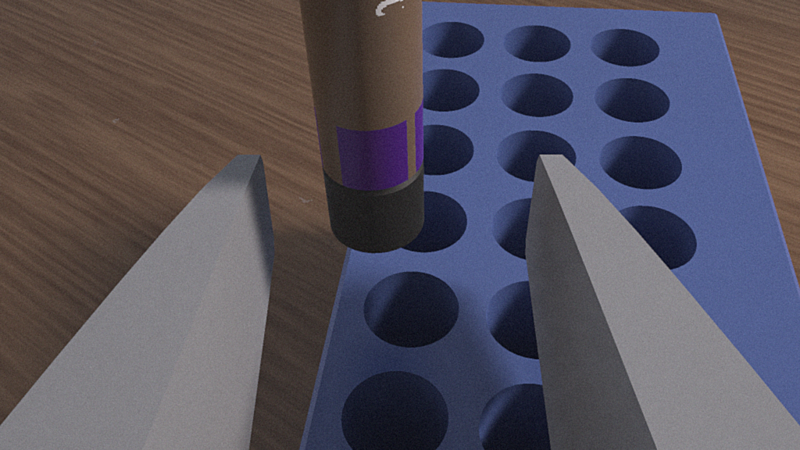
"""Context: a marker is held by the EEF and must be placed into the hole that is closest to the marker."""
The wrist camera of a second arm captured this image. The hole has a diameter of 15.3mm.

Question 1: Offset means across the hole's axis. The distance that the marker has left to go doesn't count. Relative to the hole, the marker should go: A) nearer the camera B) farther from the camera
A
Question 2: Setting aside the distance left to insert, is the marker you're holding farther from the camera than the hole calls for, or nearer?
Farther
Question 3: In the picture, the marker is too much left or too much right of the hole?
Too much left
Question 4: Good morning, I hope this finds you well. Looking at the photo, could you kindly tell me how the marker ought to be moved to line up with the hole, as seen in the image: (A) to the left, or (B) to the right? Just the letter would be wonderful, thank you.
B
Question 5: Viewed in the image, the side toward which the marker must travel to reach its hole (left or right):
Right
